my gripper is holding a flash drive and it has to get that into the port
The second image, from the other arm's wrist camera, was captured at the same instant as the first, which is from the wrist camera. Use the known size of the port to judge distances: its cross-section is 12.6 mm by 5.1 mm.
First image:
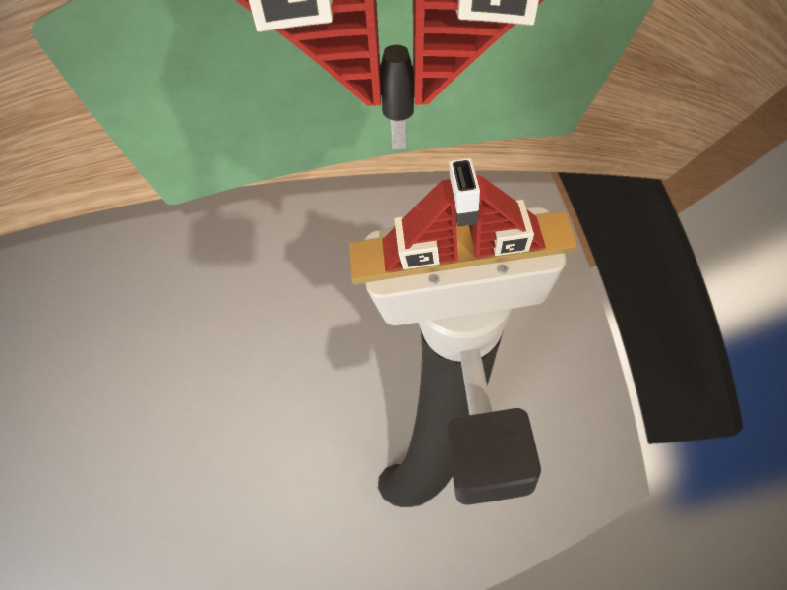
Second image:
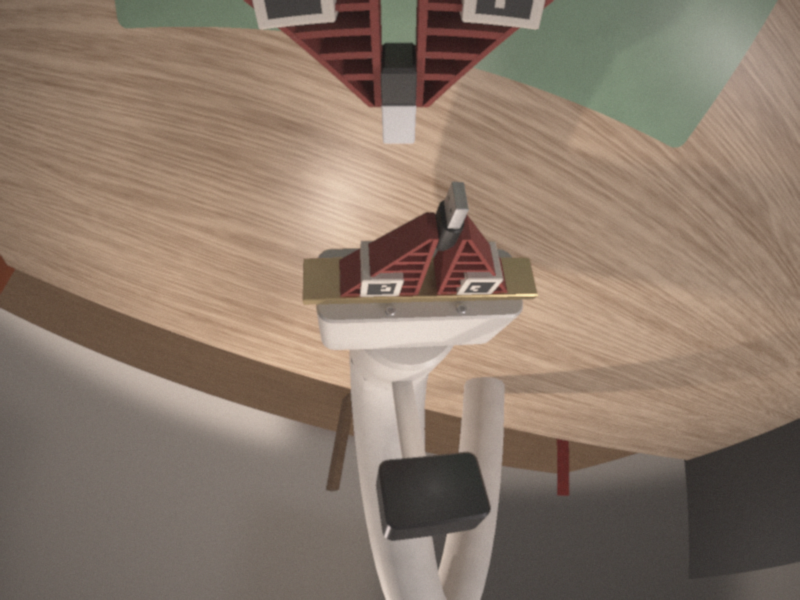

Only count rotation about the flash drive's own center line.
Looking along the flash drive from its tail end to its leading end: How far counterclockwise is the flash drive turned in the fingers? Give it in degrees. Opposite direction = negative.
+1
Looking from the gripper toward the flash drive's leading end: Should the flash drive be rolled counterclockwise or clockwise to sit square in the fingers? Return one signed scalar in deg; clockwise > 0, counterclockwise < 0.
+1
